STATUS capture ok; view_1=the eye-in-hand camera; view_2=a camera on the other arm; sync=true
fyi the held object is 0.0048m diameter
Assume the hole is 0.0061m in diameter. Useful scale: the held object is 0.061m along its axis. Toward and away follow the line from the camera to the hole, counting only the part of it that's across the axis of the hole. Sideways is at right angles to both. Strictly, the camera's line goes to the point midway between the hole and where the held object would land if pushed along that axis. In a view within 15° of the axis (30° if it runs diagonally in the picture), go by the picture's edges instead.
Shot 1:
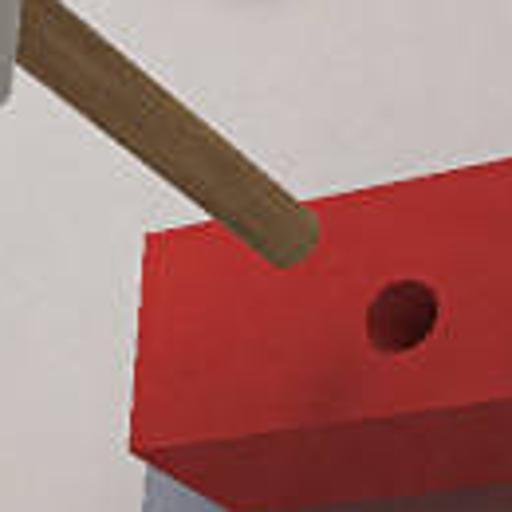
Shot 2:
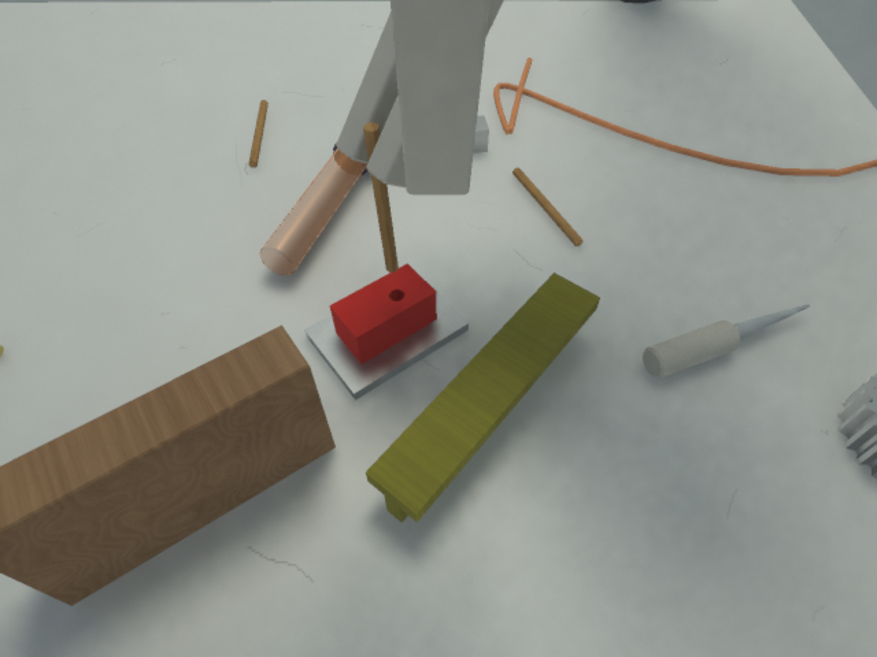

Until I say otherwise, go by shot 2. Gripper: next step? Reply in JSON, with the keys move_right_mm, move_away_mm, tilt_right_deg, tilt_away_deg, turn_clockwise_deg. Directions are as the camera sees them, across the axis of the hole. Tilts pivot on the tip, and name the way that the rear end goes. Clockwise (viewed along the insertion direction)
{"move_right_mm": 0.7, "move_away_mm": 0.5, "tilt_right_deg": 2, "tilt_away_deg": 0, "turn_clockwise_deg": 0}
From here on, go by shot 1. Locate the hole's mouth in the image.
[400, 315]
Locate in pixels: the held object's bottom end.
[293, 238]
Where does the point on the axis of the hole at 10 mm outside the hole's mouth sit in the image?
[342, 267]
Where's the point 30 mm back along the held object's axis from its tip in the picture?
[61, 51]
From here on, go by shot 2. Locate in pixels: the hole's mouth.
[396, 295]
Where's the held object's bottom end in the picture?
[392, 268]
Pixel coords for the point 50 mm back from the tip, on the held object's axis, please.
[375, 157]
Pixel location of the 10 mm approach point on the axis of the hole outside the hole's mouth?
[395, 278]
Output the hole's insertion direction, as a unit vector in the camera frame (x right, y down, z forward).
[0.01, 0.61, 0.79]
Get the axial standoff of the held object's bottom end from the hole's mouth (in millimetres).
16.3 mm
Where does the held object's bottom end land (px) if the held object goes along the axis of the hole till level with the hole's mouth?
[395, 296]
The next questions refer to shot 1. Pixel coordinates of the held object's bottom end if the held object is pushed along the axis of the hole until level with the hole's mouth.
[390, 317]
